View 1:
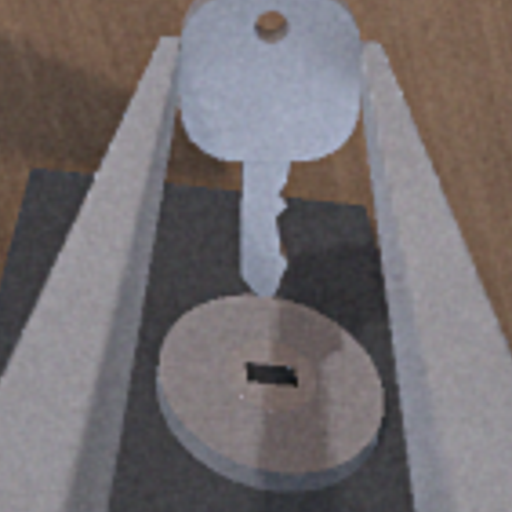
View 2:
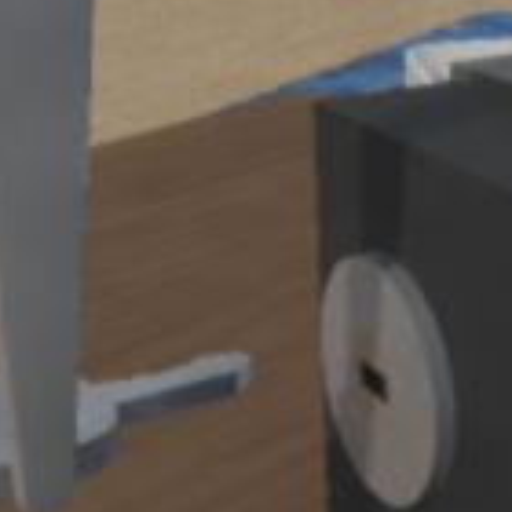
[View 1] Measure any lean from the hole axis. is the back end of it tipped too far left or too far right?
left
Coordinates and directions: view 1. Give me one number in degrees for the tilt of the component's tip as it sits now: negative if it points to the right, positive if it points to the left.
-8°
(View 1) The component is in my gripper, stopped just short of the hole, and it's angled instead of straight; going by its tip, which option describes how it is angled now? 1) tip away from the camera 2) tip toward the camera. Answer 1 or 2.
1
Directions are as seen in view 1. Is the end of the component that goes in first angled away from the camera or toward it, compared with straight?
away
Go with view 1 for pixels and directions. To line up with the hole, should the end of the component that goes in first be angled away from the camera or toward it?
toward
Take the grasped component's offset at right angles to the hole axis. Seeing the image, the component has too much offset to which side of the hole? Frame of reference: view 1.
The left
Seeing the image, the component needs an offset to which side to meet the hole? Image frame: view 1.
The right
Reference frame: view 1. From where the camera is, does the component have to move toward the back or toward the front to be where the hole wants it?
back
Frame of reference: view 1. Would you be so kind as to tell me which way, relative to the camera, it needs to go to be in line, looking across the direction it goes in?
Away from the camera
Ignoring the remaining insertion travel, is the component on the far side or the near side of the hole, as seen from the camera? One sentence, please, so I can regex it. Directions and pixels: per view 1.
It is on the near side.
